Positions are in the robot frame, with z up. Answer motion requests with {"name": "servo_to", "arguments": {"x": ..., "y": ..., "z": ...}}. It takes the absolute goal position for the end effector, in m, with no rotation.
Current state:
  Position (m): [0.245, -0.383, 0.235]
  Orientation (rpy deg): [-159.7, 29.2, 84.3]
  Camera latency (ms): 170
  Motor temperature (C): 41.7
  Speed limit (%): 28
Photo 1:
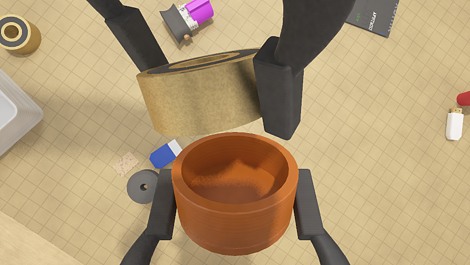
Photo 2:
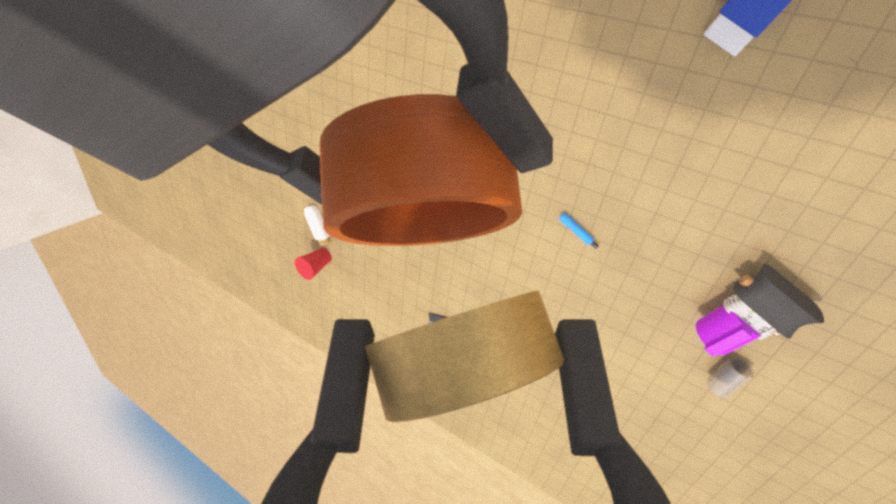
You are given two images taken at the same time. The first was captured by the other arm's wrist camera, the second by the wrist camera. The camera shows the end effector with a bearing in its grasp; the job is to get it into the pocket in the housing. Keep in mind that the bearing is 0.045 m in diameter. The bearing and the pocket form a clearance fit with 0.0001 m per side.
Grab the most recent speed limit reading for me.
28%

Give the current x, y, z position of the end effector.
[0.245, -0.383, 0.235]
